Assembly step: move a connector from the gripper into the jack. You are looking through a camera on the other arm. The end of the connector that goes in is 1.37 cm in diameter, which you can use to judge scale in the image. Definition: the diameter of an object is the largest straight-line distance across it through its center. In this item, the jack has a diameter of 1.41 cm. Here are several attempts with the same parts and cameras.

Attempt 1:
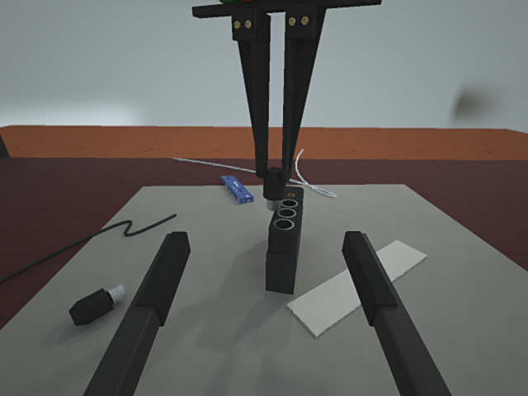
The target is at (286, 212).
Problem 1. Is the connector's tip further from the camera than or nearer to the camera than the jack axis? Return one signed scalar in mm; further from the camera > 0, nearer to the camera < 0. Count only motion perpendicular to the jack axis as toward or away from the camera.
6.7

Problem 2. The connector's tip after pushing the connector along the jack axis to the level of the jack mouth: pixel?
(273, 208)

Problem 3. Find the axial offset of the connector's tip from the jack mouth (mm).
0.4 mm

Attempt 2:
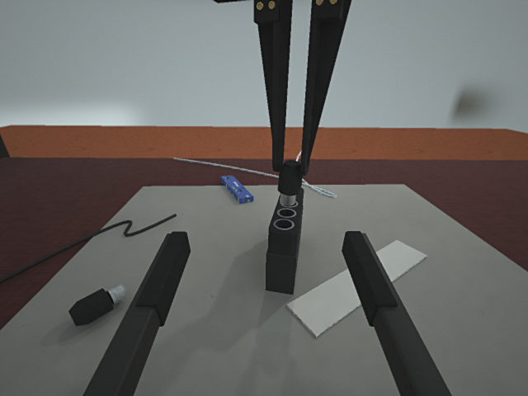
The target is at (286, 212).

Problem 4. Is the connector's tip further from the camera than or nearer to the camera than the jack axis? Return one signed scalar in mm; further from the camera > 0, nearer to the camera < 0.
0.1

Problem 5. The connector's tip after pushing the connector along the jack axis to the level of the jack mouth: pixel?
(286, 212)

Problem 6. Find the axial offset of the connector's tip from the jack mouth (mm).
9.4 mm

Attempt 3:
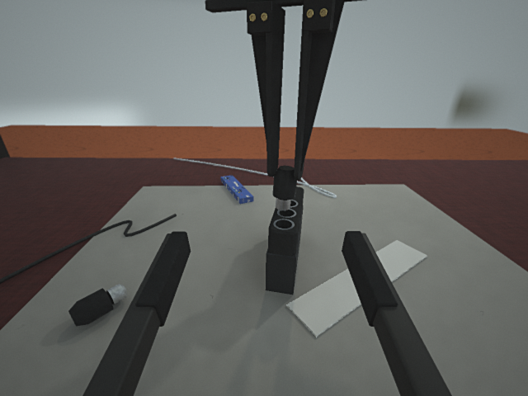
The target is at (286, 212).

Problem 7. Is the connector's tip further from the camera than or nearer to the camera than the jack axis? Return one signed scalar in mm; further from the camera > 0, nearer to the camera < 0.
0.7

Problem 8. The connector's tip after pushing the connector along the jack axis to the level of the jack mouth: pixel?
(282, 212)

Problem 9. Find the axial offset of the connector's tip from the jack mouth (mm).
3.6 mm
